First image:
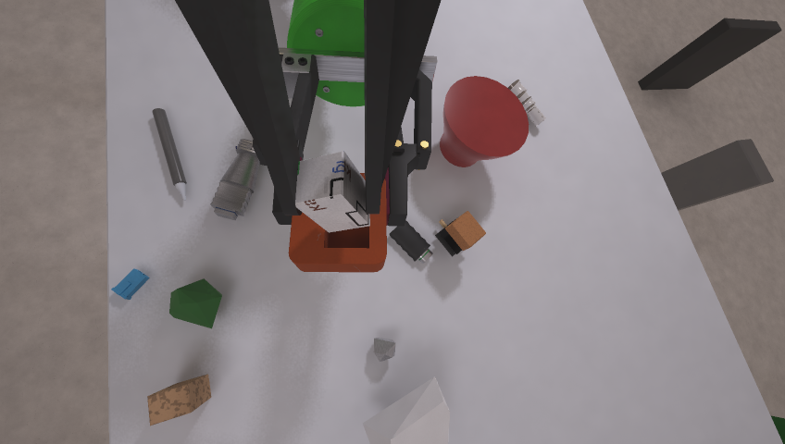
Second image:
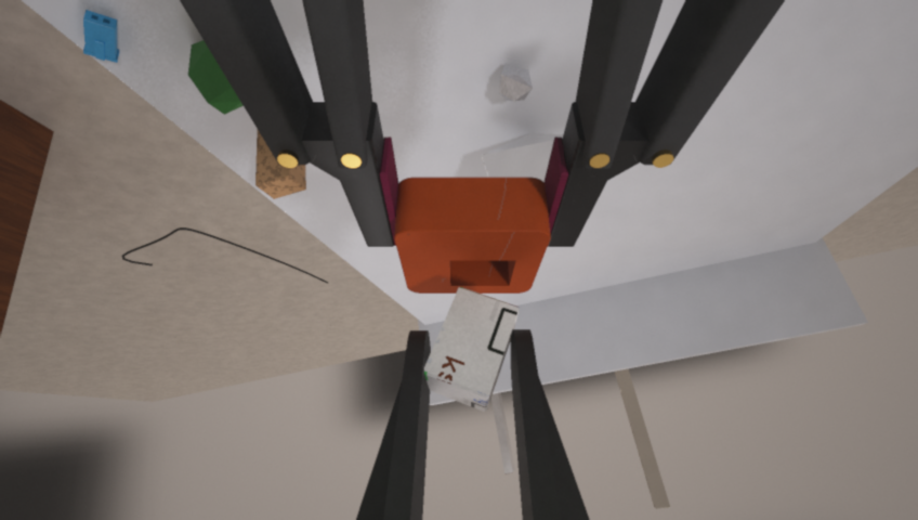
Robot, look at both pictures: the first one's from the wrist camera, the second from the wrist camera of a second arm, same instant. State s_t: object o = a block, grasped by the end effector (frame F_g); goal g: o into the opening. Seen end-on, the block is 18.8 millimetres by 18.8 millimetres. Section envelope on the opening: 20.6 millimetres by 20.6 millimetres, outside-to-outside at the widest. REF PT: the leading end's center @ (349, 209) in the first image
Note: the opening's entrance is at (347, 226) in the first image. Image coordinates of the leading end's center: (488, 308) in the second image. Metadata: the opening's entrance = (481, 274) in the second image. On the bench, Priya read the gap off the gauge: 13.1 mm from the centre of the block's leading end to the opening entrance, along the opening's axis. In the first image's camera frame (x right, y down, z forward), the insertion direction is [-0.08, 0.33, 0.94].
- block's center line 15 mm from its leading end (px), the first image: (334, 193)
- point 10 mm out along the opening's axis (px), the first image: (346, 219)
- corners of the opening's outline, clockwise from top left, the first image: (326, 206), (369, 206), (369, 248), (323, 247)
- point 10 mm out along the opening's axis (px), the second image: (482, 302)
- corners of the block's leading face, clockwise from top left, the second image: (461, 287), (517, 306), (512, 328), (462, 310)
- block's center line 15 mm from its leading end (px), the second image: (471, 352)
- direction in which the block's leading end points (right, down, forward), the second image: [0.36, -0.80, 0.47]
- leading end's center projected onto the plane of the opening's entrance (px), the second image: (486, 270)
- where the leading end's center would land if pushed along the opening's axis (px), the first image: (350, 220)
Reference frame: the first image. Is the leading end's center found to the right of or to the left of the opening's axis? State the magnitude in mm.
2 mm right
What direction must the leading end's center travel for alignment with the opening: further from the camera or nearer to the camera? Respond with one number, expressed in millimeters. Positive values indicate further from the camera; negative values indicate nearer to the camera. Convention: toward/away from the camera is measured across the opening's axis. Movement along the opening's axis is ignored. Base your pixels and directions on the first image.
-3
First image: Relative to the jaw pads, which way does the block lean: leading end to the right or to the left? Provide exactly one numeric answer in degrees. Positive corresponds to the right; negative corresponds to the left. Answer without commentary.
21
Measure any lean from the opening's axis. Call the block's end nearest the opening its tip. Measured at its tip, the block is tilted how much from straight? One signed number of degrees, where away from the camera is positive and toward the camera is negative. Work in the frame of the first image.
-7°
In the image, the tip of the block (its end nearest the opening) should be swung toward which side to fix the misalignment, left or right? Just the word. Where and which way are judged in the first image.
left
